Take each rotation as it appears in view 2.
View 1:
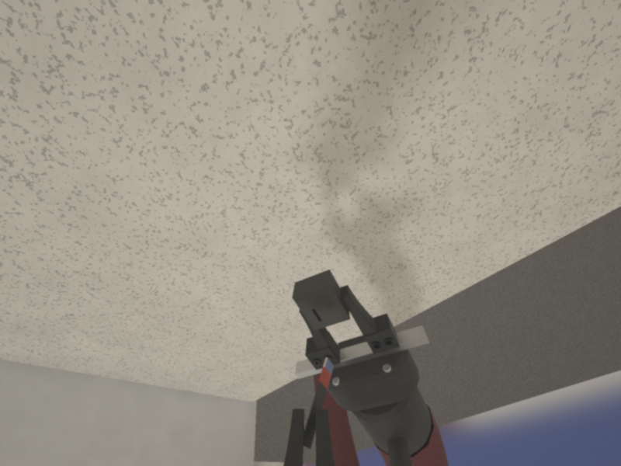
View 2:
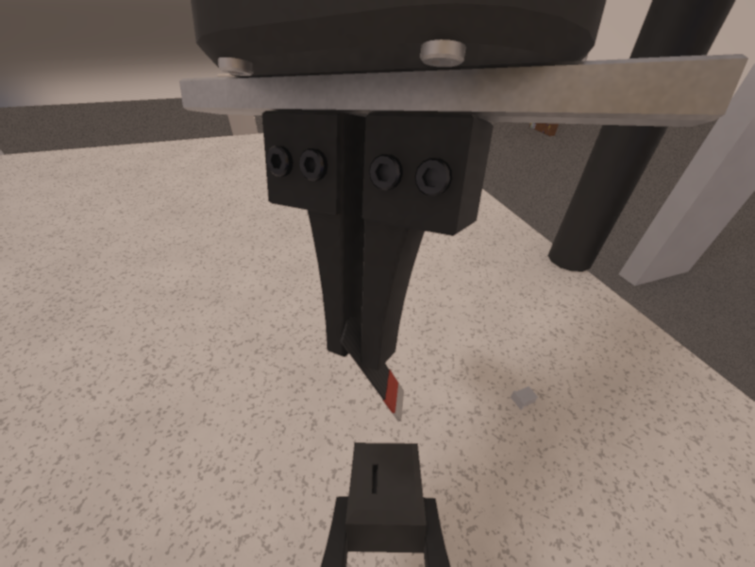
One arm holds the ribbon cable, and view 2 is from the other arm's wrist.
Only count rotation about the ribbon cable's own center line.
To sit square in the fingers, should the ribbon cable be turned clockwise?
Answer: Yes
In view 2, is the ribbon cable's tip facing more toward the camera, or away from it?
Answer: Away
